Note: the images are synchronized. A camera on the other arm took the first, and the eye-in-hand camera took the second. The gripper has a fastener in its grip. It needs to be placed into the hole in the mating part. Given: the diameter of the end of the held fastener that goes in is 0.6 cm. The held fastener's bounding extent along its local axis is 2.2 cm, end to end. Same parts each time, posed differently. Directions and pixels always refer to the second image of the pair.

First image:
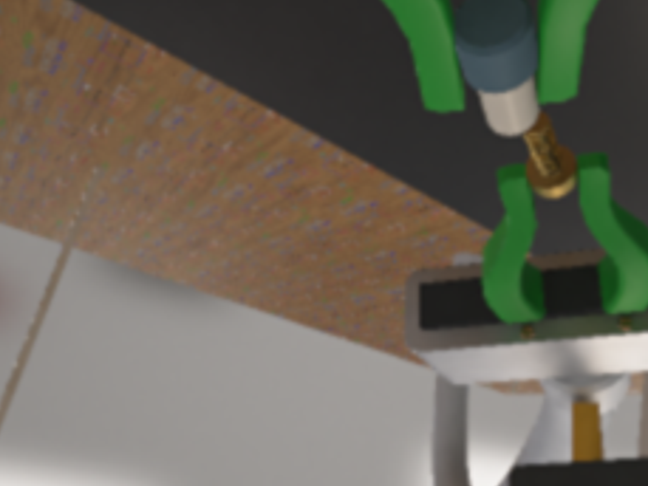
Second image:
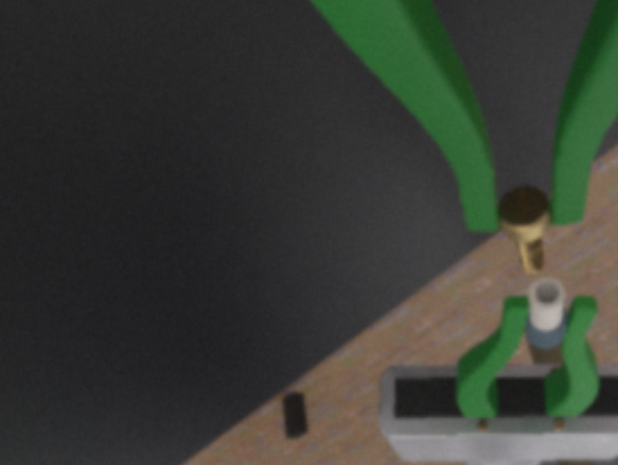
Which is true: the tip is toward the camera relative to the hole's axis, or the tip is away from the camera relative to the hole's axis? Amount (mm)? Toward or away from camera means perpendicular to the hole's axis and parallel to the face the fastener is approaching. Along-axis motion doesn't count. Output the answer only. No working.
away, 3 mm
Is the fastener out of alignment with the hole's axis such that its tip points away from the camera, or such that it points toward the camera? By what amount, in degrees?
away, 1°
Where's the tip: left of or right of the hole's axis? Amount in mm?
left, 4 mm
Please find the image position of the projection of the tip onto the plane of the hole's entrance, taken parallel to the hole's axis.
(533, 282)

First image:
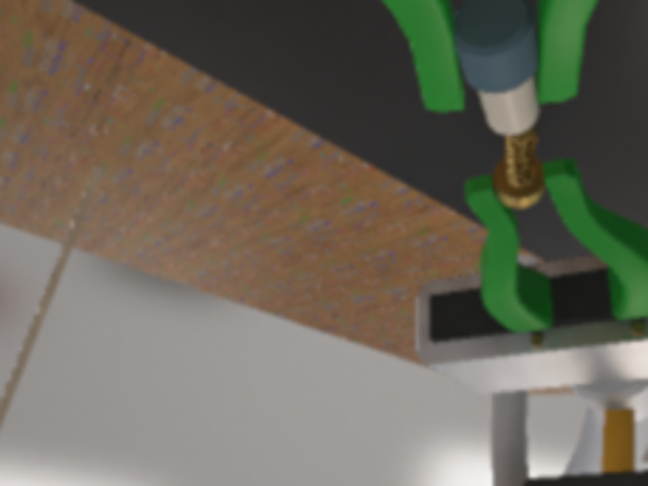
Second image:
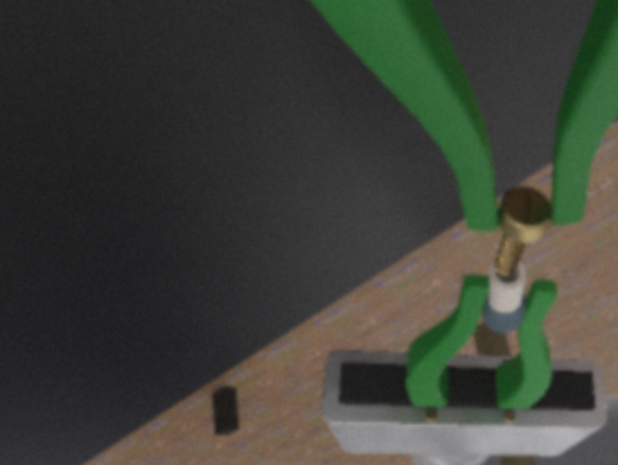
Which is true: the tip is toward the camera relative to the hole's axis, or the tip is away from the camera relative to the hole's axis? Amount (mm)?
toward, 1 mm
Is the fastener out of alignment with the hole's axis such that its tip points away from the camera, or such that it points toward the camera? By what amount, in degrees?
toward, 2°
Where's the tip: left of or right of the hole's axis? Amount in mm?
left, 1 mm
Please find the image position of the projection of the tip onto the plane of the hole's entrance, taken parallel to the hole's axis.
(504, 275)
